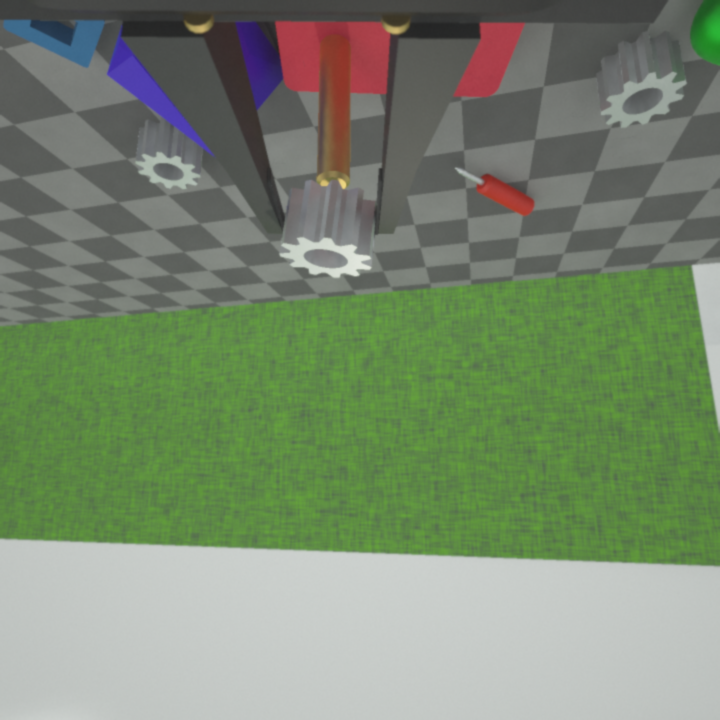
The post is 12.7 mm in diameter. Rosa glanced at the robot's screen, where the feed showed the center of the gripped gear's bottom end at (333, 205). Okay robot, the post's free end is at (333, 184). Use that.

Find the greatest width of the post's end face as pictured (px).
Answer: 25 px

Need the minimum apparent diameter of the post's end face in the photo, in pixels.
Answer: 15 px

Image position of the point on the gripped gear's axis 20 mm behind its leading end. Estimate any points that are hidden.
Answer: (326, 255)

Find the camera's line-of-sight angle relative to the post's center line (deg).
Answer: 56.7 degrees

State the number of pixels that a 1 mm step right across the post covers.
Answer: 2.7

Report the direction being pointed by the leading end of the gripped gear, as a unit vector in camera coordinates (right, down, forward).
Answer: [0.11, -0.97, 0.21]

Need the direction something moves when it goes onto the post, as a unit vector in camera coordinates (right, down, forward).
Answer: [0.00, -0.97, 0.23]

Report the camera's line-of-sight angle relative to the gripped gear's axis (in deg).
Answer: 60.6 degrees

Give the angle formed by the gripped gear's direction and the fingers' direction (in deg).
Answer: 90.9 degrees

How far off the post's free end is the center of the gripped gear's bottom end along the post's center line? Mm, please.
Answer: 9 mm

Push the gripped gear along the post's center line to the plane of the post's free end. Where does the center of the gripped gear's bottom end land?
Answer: (333, 185)

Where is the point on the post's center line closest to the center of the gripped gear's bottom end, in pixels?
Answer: (333, 205)

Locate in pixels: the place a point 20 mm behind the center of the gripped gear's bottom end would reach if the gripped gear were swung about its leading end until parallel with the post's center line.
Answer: (332, 255)

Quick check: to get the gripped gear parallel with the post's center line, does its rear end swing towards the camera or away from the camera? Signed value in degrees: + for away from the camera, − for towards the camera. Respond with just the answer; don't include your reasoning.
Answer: -1.5

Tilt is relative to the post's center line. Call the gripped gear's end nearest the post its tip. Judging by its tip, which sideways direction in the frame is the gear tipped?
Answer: Right
